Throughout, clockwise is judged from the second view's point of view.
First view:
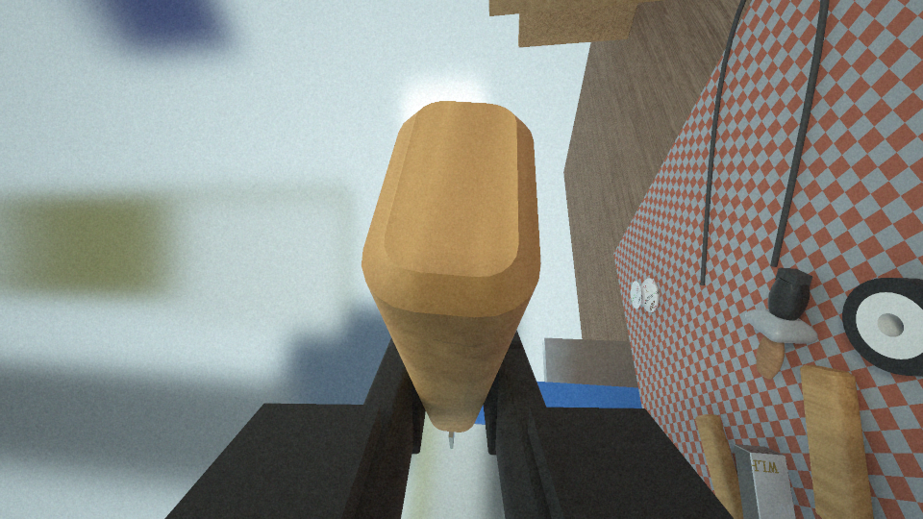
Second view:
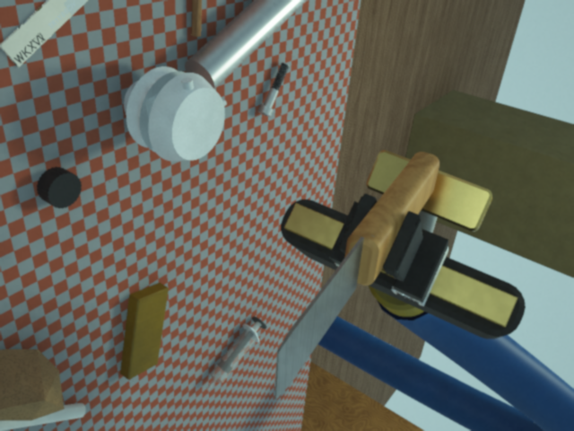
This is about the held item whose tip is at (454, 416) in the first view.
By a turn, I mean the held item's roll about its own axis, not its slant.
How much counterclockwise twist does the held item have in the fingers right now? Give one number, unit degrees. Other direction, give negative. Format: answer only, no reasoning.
4
